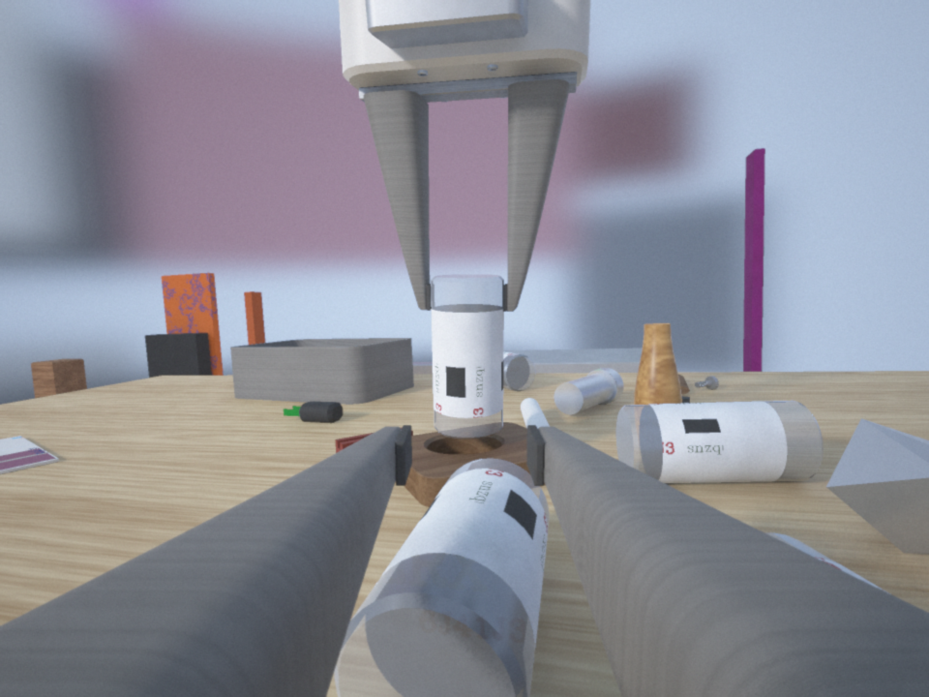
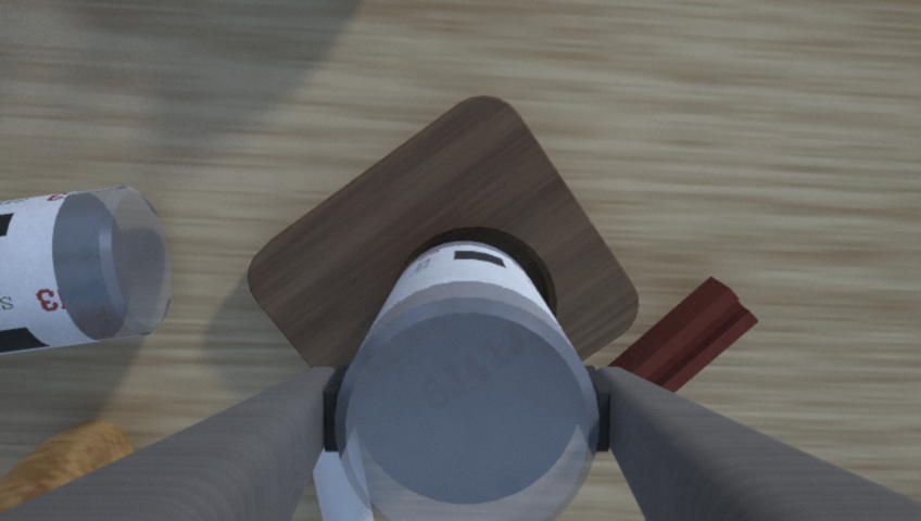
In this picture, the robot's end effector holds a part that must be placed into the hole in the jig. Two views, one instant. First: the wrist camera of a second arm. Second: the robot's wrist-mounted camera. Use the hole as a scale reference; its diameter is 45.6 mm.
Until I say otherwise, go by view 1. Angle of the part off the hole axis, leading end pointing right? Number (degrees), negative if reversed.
-2
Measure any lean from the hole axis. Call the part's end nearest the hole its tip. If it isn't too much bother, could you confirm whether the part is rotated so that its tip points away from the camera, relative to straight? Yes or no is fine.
Yes
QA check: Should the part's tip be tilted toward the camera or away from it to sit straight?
The tip should be tilted 7° toward the camera.
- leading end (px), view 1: [468, 427]
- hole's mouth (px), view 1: [464, 442]
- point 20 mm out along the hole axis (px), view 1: [462, 409]
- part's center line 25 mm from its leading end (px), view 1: [468, 387]
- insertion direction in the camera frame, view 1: [0.04, 0.99, 0.09]
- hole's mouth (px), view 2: [473, 309]
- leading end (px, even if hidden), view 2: [464, 313]
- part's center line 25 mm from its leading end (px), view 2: [464, 334]
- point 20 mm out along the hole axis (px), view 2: [479, 331]
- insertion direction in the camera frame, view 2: [-0.05, -0.23, 0.97]
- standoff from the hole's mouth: 9.5 mm
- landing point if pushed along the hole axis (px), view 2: [462, 303]
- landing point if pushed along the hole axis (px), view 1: [469, 443]
